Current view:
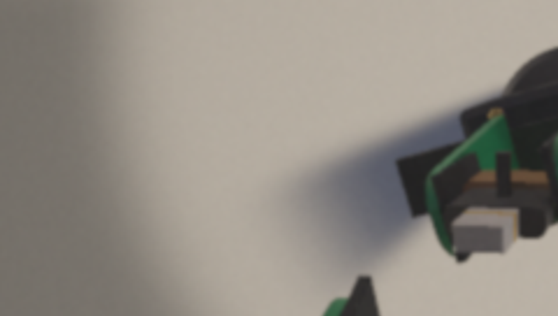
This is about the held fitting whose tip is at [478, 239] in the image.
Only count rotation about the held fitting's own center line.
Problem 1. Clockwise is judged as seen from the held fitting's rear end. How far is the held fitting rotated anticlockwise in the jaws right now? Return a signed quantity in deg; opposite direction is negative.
15.3
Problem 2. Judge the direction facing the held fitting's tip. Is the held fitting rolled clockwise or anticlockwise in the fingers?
clockwise
